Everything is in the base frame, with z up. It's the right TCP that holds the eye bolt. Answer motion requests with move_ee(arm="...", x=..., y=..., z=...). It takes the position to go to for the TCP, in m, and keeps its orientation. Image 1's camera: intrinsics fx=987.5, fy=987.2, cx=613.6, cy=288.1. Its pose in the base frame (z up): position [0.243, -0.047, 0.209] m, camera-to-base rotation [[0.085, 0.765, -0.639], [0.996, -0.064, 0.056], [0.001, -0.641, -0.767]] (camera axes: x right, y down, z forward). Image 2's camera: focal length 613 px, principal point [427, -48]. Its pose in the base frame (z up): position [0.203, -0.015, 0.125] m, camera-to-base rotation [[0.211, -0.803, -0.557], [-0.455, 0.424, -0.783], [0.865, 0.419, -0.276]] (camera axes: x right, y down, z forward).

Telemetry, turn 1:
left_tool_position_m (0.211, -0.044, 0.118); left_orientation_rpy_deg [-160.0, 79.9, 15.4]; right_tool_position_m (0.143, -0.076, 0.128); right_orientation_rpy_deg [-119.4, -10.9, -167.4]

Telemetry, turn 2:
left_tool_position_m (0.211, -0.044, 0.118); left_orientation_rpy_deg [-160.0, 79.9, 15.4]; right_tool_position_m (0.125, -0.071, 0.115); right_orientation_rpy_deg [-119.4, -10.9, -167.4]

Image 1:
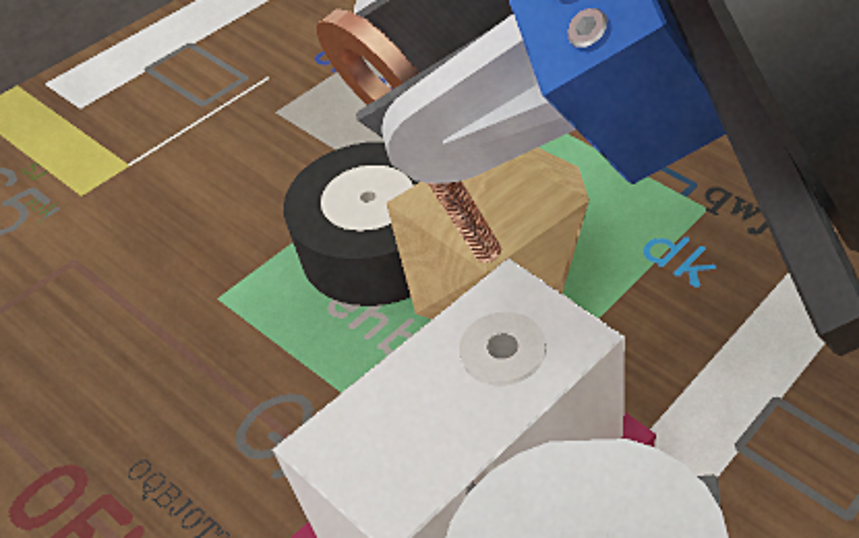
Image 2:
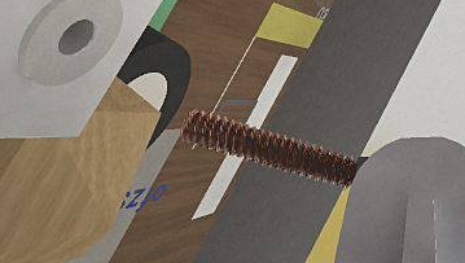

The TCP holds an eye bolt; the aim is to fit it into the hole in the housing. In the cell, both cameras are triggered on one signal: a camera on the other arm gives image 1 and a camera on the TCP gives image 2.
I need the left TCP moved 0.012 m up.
move_ee(arm="left", x=0.211, y=-0.044, z=0.130)
